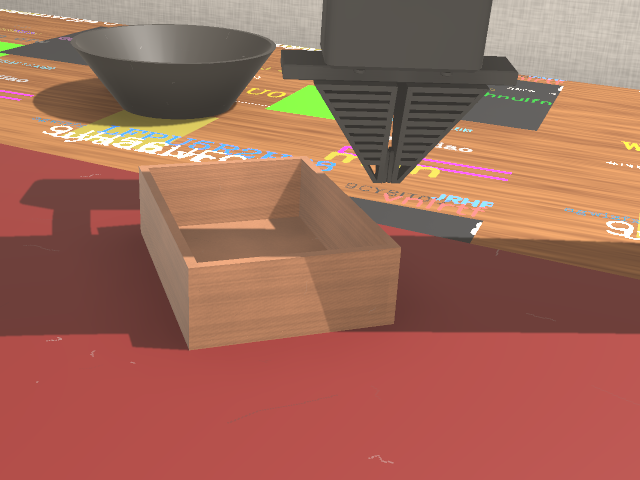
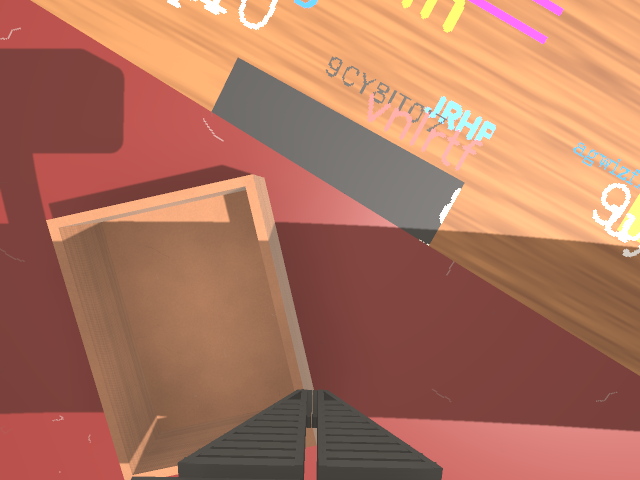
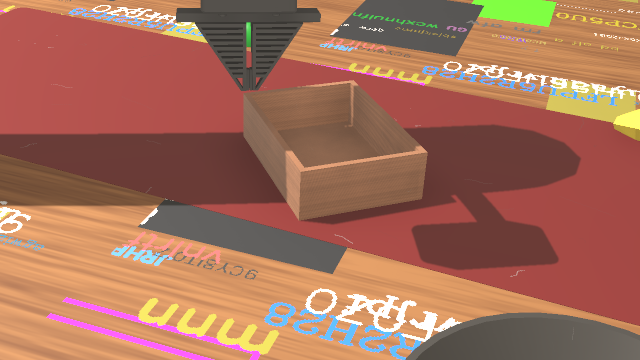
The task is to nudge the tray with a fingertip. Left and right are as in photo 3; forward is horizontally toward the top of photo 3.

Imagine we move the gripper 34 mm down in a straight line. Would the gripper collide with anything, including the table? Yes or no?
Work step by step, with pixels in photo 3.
Path of the gripper's tip: (249, 89) to (249, 134)
Height above the table: 52 mm to 18 mm
After 18 mm, a finger hits the tray at (256, 111).
Answer: Yes
